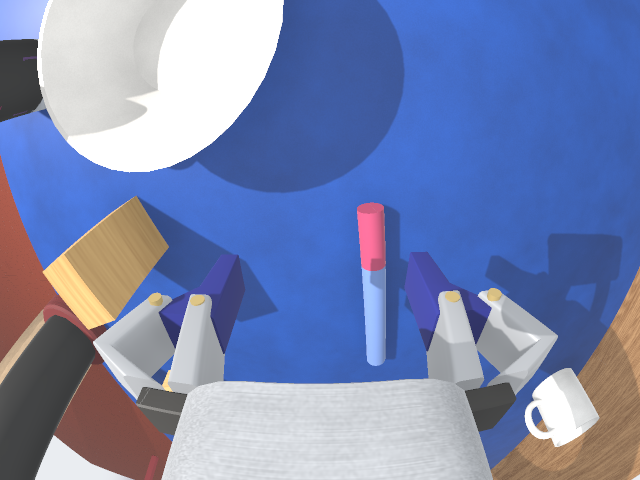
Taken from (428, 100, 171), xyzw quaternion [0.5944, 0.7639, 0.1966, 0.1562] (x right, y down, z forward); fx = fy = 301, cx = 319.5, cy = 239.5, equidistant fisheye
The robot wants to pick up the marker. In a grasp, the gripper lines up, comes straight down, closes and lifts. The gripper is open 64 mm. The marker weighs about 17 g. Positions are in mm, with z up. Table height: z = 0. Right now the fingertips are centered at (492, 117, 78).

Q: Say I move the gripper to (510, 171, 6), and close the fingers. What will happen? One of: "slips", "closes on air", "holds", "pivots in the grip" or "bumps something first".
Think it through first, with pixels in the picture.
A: Open fingertips: (348, 247) and (442, 245)
Their height above the table: 6 mm
Way in: clear.
The fingers overlap it by 10 mm from their tips.
Width at the pads: 16 mm
Once gripped, the pads press on it head-on.
Weight: about 17 g
Center of mass: (374, 298), 41 mm horizontally from the middle of where it's gripped
The pads can hold that.
Answer: holds

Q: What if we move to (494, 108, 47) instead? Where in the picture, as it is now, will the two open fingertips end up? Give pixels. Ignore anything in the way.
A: (237, 234) and (371, 231)

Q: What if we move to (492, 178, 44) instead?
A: (377, 259) and (487, 255)

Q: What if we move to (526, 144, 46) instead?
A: (297, 299) and (412, 296)

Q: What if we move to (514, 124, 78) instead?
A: (252, 316) and (401, 314)

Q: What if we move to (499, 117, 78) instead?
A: (240, 286) and (400, 284)

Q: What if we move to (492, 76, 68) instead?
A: (159, 238) and (305, 235)

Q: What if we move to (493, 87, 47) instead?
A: (196, 224) and (329, 221)
